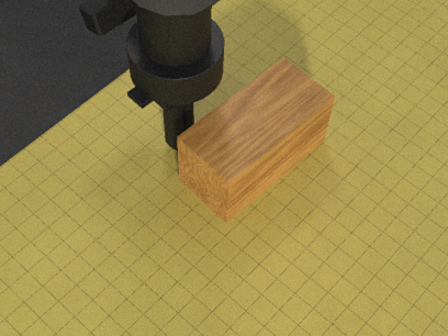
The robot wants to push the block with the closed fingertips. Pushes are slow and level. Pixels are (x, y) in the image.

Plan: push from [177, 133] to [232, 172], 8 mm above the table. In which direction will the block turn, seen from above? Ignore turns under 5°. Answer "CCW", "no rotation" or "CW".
CCW
